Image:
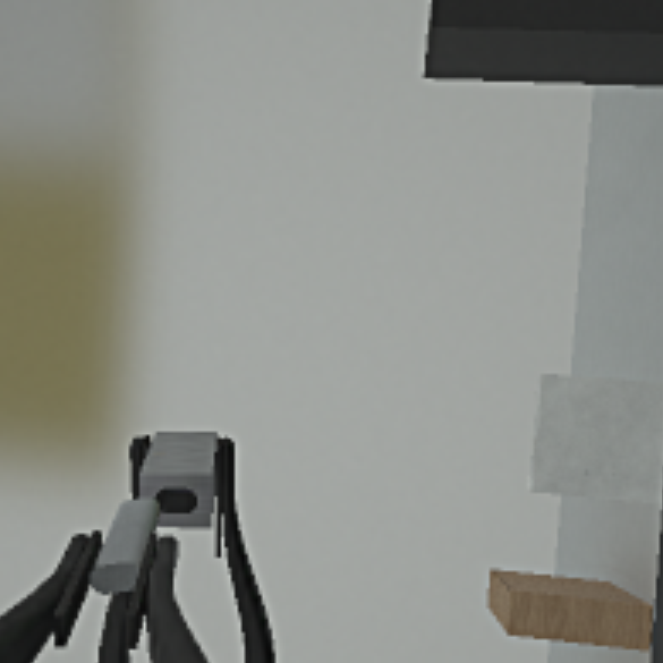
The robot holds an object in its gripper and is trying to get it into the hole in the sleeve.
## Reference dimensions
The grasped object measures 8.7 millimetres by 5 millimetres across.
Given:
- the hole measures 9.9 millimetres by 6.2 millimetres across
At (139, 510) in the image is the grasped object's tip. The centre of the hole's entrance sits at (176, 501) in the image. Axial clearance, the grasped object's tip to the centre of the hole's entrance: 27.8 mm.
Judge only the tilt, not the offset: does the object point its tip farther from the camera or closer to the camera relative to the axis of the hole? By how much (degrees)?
0 degrees

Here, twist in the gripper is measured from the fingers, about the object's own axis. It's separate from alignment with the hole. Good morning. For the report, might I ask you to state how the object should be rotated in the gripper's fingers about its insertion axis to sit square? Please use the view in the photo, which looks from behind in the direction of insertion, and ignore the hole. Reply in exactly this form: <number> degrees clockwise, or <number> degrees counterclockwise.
10 degrees clockwise

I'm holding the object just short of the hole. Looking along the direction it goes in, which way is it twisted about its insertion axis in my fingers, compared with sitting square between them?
Counterclockwise

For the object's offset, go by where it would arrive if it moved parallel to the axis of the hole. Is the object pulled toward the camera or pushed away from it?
pulled

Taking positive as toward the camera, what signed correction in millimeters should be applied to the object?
-5 mm

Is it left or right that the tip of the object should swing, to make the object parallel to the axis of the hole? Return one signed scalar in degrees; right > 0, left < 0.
0

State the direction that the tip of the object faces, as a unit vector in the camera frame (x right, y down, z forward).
[-0.01, -0.22, 0.98]

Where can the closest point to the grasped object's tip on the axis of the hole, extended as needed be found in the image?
(166, 542)

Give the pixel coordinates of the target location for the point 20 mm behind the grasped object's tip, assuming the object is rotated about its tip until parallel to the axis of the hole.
(126, 545)

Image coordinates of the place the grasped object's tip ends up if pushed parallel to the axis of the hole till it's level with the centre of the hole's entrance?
(152, 472)
